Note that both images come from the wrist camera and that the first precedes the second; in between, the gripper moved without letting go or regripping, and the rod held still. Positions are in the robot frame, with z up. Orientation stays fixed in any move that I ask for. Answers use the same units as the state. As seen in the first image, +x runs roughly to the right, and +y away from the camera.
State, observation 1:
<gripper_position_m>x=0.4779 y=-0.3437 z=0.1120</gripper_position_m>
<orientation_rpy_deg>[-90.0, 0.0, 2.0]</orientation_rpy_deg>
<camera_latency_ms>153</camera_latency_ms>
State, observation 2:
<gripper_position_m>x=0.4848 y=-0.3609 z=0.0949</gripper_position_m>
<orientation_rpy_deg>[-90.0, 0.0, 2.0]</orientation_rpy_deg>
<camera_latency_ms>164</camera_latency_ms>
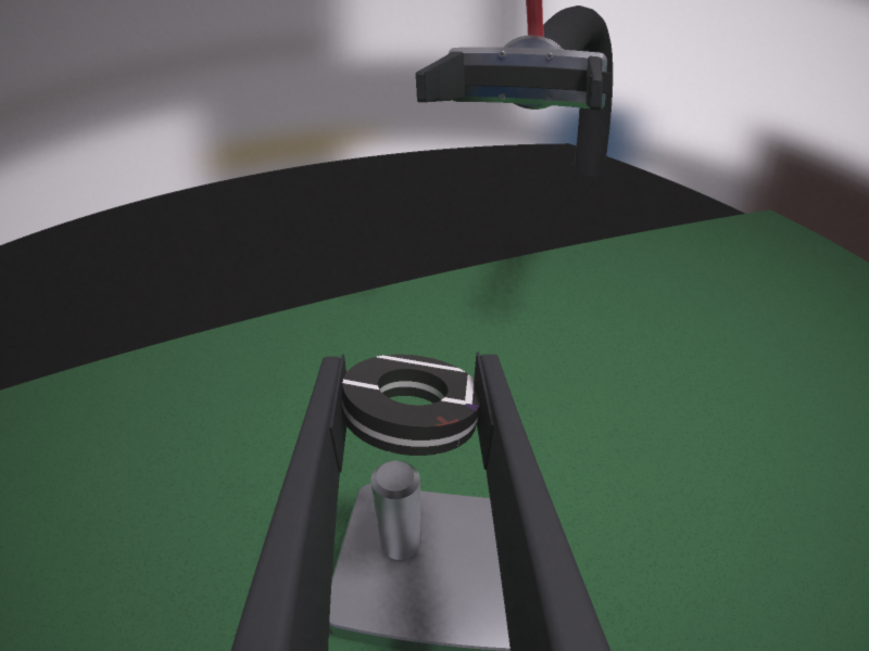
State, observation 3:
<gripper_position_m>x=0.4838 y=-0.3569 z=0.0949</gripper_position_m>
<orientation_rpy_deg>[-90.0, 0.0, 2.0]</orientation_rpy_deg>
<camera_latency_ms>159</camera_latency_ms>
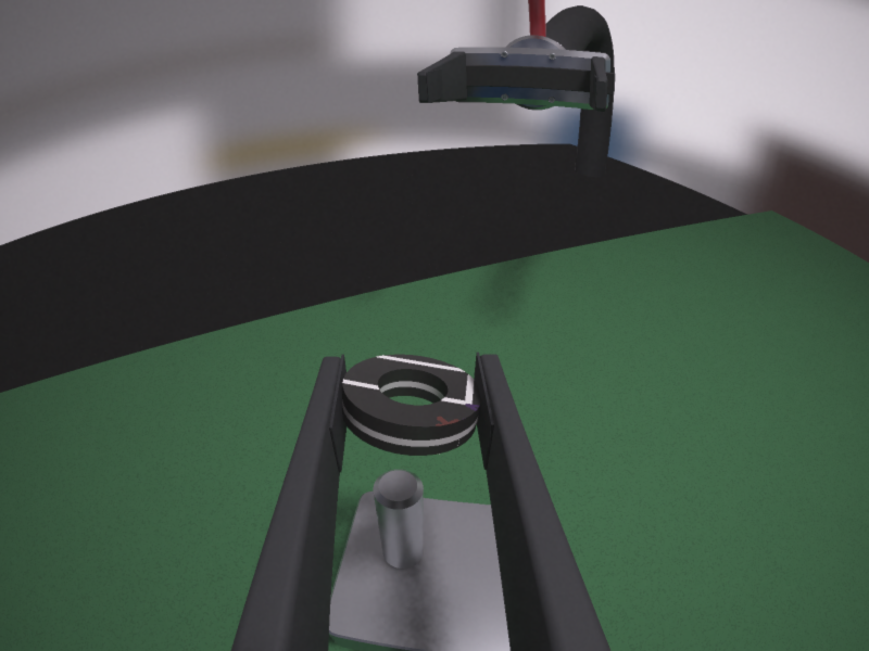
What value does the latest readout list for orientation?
[-90.0, 0.0, 2.0]

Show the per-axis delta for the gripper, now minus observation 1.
x=0.0059 y=-0.0132 z=-0.0171
